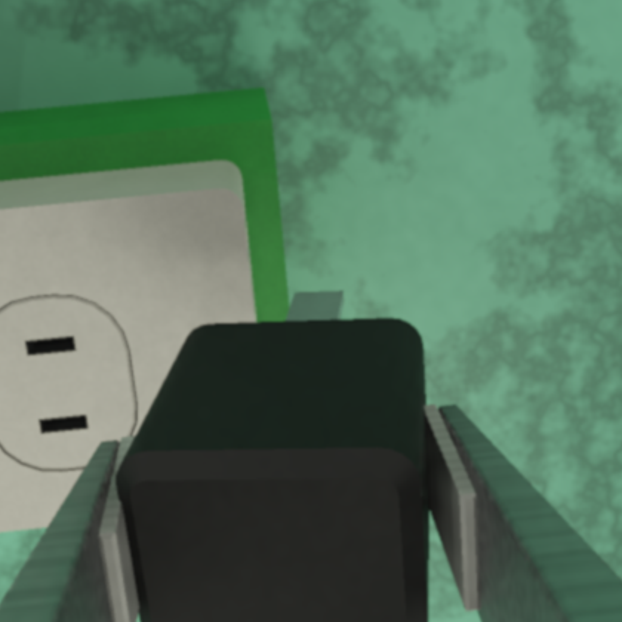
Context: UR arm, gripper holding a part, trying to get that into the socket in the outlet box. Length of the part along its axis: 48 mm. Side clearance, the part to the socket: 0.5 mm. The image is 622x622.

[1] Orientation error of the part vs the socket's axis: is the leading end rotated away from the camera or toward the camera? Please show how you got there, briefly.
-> Leading end at [323, 340]
30 mm back along its center line: [295, 462]
If it were straight, that would be at [347, 442]
The difference has a component of 28.2 px away from the camera
At about 8.81 px/mm, that's 28.2 / 8.81 = 3.2 mm
Its tail end leans asin(3.2 / 30) = 6° that way, so its leading end points toward the camera
=> toward
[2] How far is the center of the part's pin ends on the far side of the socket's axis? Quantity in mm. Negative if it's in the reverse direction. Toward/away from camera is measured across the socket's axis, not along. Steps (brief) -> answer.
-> Leading end at [323, 340], socket at [57, 385]
Gap along the axis ≈ 18.6 mm
Pushed straight in, it lands at [313, 296]
Its miss has a component of 118.7 px toward the camera
Scale that way ≈ 6.31 px/mm
Offset = 118.7 / 6.31 = 18.8 mm
=> -18.8
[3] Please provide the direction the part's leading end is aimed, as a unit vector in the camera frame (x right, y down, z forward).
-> [0.12, -0.37, 0.92]
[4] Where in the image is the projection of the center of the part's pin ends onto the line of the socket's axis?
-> [34, 440]
